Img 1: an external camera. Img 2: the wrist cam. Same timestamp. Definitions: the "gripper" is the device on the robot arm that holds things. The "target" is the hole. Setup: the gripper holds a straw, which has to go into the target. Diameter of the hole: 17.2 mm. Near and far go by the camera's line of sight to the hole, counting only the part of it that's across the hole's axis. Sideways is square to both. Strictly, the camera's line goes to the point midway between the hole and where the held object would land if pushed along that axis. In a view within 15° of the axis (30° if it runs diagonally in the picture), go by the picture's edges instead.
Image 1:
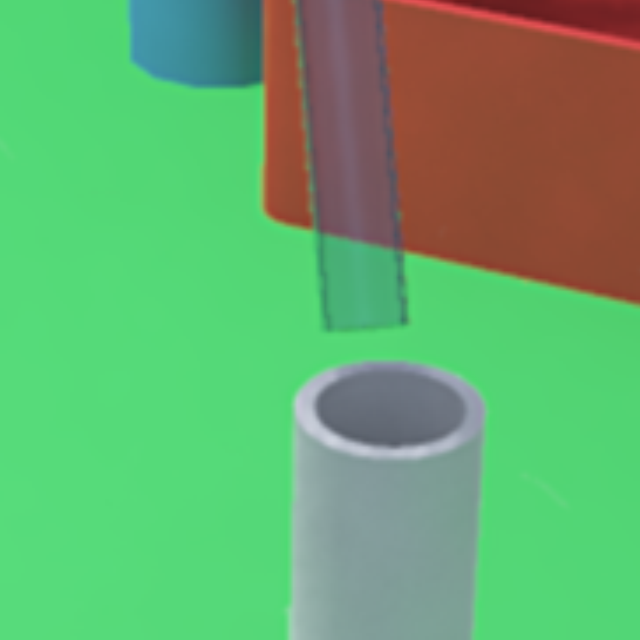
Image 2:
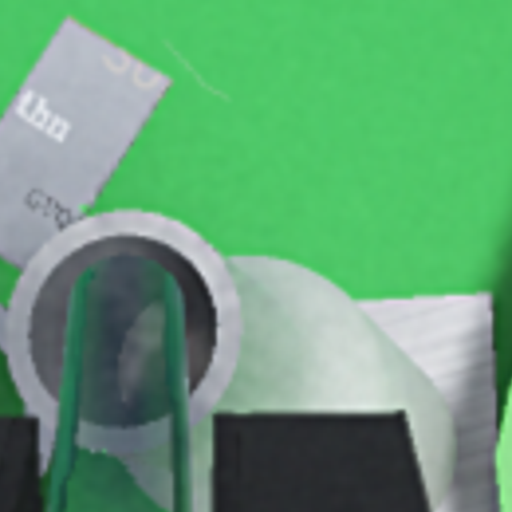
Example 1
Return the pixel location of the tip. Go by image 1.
(365, 328)

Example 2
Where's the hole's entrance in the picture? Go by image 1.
(390, 408)

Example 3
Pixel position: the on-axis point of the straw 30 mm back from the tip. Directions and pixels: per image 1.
(342, 55)

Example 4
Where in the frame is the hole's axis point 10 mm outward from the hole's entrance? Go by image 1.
(393, 329)

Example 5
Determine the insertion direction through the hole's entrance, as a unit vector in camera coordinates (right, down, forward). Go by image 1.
[-0.03, 0.84, 0.54]

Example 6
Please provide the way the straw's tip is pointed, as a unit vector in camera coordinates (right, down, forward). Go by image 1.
[0.08, 1.00, 0.01]

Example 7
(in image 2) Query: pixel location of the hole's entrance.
(122, 330)

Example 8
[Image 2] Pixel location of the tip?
(126, 309)

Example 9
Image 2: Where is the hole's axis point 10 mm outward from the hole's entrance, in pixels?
(90, 314)

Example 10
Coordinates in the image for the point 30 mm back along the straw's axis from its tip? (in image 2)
(122, 467)

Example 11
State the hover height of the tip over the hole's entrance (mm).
10 mm

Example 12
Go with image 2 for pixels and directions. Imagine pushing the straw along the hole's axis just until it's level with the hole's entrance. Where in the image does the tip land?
(155, 325)

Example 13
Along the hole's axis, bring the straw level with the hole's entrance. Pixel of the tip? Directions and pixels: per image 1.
(363, 405)

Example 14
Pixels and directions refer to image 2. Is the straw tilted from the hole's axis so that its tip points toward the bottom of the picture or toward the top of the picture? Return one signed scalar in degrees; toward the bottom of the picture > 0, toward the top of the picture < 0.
-19.2

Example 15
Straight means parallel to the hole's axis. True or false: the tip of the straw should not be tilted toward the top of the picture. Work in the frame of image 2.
True

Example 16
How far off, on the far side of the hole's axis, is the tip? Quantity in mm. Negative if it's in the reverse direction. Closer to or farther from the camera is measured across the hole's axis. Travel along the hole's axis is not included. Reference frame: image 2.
-2

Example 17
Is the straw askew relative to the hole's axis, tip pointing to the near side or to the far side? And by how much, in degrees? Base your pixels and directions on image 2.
far side, 27.3°

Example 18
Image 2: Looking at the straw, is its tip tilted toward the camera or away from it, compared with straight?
away
